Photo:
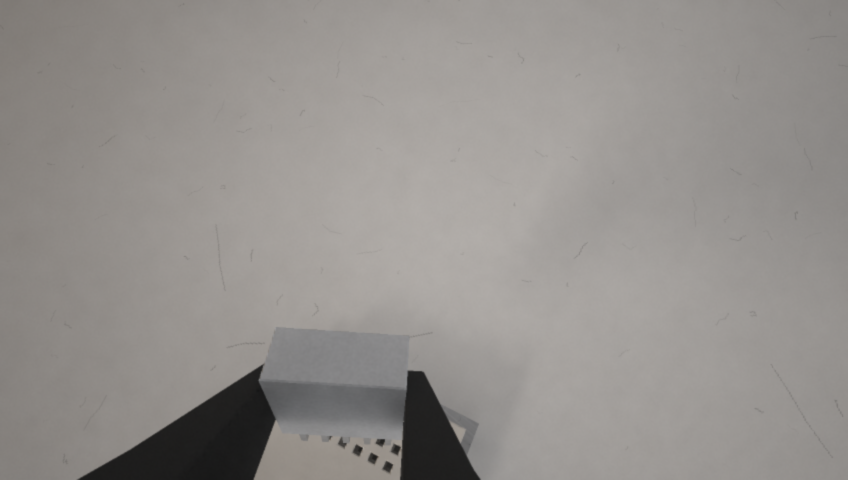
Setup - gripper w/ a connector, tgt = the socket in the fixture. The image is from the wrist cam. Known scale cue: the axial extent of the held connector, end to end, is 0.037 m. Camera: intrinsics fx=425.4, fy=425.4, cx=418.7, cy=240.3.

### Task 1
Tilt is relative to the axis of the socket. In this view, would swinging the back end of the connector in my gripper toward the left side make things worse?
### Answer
No
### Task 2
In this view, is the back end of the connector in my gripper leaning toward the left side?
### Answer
No
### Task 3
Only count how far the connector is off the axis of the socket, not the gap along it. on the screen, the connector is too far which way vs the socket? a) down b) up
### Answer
b
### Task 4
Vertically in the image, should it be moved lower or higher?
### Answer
Lower
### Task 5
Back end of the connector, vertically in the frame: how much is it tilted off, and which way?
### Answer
19.3°, up
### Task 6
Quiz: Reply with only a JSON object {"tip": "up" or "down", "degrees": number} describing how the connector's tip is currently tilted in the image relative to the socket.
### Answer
{"tip": "down", "degrees": 19.3}
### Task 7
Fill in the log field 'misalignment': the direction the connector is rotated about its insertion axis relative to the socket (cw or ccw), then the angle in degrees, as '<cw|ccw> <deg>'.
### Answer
ccw 23.3
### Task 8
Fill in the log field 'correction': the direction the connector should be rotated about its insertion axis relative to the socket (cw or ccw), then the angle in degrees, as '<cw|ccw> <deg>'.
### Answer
cw 23.3
